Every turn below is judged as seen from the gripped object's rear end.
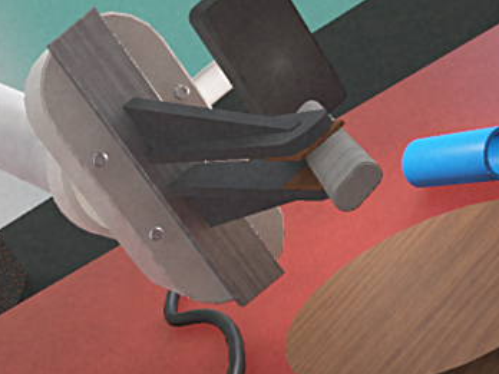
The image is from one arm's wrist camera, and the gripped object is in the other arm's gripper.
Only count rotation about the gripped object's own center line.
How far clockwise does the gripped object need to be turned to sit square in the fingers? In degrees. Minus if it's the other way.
-17

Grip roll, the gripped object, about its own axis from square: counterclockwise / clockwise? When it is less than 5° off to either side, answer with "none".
clockwise
